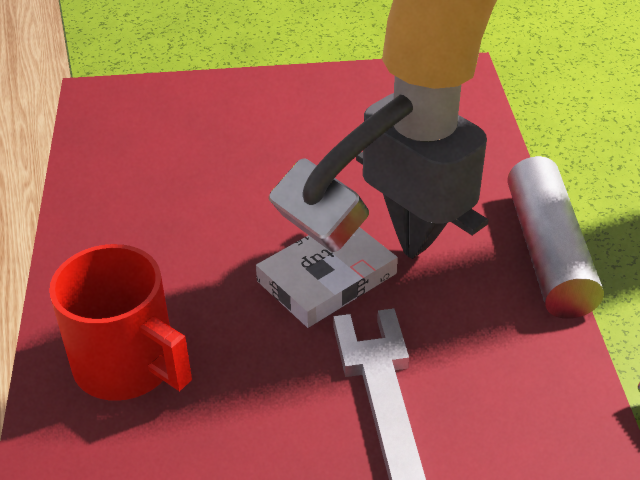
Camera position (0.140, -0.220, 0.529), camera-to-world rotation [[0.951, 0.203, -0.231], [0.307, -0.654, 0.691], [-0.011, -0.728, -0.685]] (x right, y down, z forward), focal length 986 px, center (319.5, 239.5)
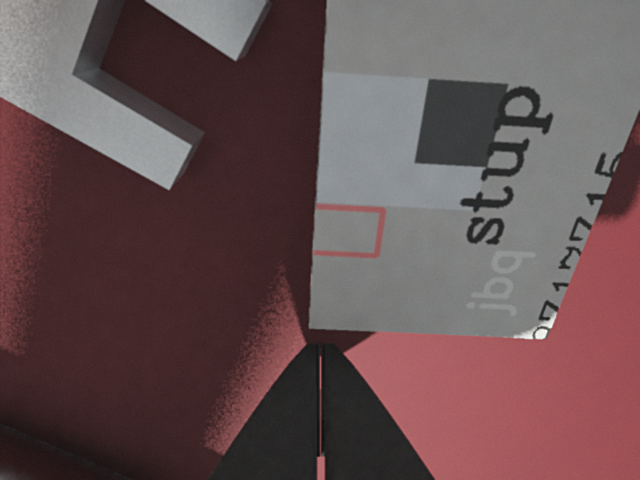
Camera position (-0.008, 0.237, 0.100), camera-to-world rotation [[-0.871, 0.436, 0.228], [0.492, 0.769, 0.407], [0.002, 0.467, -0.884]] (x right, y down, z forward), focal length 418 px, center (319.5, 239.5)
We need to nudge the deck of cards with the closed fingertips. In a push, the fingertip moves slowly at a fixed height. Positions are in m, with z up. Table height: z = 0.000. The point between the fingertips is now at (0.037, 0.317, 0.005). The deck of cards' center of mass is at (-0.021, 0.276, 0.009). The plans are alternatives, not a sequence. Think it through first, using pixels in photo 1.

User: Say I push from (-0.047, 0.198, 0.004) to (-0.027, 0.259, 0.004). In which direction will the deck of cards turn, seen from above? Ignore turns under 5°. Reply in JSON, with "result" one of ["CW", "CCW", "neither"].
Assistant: Center of mass: (326, 269)
Path: (257, 340) to (312, 287)
The line of the push goes through the center of mass.
That leaves almost no lever to turn it.
Answer: {"result": "neither"}

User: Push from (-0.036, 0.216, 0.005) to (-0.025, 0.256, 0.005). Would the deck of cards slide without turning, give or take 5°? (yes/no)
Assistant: Center of mass: (326, 269)
Path: (281, 325) to (312, 289)
Looking along the push, its line passes 0.001 m right of the center of mass.
That leaves almost no lever to turn it.
Answer: yes

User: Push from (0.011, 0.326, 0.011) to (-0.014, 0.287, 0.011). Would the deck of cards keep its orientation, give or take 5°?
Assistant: Center of mass: (326, 269)
Path: (385, 232) to (340, 259)
The line of the push goes through the center of mass.
That leaves almost no lever to turn it.
Answer: Yes.

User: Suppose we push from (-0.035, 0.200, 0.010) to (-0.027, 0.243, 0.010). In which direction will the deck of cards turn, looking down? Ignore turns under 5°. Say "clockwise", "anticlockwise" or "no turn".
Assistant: Center of mass: (326, 269)
Path: (273, 337) to (304, 297)
The line of the push goes through the center of mass.
That leaves almost no lever to turn it.
Answer: no turn

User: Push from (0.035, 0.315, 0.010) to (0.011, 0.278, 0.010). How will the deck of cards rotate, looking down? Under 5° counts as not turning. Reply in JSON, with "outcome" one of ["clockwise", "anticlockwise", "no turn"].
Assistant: Center of mass: (326, 269)
Path: (413, 248) to (368, 275)
Looking along the push, its line passes 0.026 m left of the center of mass.
Pushing on the left turns it clockwise.
Answer: {"outcome": "clockwise"}

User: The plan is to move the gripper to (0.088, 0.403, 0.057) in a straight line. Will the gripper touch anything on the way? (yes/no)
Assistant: Path of the gripper's tip: (414, 252) to (509, 144)
Height above the table: 0.005 m to 0.057 m
Nothing is in the way.
Answer: no

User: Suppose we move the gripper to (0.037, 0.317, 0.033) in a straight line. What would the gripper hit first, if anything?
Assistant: Path of the gripper's tip: (414, 252) to (416, 225)
Height above the table: 0.005 m to 0.033 m
Nothing is in the way.
Answer: Nothing
